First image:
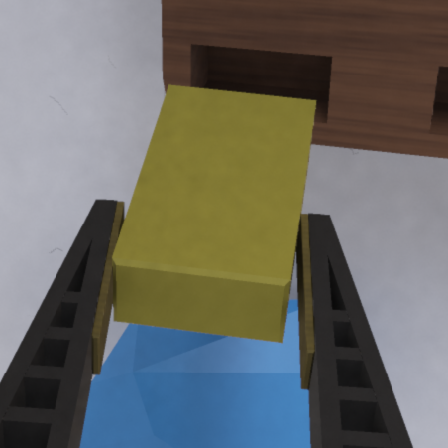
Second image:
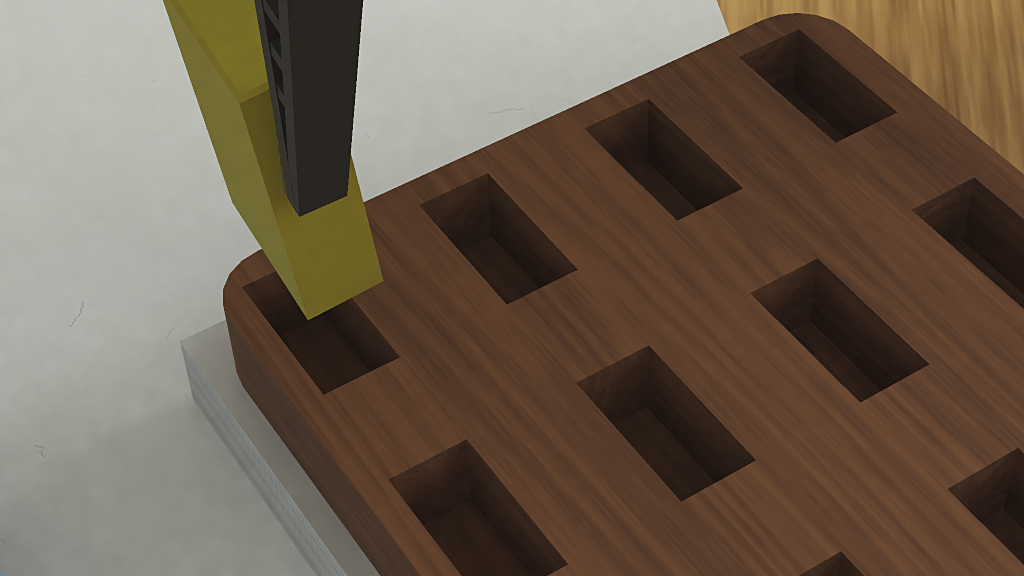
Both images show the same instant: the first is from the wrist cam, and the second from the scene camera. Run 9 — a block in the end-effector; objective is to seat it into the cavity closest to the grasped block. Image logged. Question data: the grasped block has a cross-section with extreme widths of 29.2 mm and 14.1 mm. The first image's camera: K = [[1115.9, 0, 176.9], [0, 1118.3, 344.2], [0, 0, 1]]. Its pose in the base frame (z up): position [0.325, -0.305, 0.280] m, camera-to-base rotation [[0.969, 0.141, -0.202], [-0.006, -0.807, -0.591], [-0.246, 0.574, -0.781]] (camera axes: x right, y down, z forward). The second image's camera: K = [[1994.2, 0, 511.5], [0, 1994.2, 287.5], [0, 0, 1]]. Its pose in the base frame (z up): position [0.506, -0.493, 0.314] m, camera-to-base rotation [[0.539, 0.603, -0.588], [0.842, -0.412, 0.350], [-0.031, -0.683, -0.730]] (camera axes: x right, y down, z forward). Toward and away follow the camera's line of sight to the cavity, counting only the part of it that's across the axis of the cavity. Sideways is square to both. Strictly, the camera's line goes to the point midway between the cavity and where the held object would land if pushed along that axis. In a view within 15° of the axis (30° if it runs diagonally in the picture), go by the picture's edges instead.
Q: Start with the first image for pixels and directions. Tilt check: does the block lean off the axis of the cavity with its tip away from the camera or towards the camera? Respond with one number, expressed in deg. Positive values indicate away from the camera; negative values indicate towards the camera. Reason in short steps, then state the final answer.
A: If it were straight, the block would be seen about 27° from end-on
It's seen about 33° from end-on
Its tail end leans 33 - 27 = 6° away from the camera, so its tip points towards the camera
So: -6
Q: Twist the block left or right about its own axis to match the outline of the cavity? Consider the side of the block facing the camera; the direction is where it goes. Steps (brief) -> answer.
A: Across its tip, its midline runs from (172, 113) to (309, 128)
Matched to the cavity, that would run from (172, 117) to (309, 125)
So it's rolled about 3° right
So: Left
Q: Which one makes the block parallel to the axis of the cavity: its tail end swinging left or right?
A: Left
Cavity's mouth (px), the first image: (259, 83)
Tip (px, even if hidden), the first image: (240, 121)
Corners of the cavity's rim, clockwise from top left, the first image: (191, 43), (332, 56), (327, 123), (190, 109)
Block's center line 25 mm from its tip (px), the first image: (223, 194)
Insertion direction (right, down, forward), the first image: [0.25, -0.57, 0.78]
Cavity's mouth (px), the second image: (319, 321)
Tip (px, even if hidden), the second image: (307, 243)
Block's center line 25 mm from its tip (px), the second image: (279, 150)
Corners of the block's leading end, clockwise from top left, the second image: (239, 206), (303, 174), (377, 282), (311, 317)
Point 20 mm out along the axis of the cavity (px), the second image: (307, 241)
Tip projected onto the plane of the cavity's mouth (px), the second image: (318, 320)
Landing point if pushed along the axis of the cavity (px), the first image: (258, 83)
